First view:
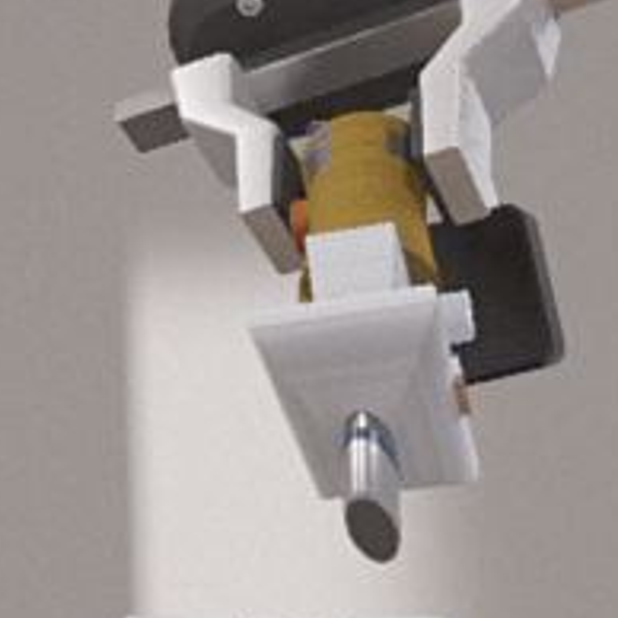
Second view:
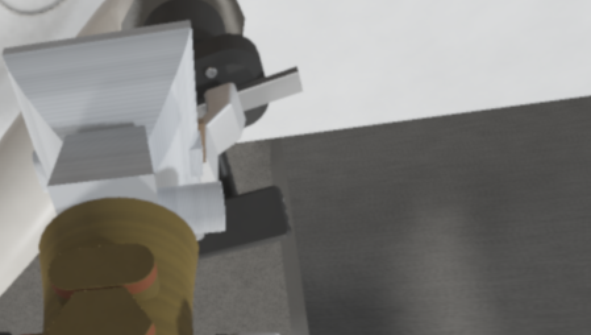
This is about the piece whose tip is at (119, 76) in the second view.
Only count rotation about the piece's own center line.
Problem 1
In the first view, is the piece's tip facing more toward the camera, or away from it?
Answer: toward
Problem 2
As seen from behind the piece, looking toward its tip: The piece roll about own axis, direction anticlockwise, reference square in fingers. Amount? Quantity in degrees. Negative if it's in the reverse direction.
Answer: 10.0
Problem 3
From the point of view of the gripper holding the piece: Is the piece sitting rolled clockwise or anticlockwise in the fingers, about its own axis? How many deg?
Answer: 10.0 degrees anticlockwise
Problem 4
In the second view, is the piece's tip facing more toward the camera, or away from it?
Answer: away
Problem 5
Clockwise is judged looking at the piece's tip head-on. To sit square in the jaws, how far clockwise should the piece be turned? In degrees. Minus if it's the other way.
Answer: -10.0
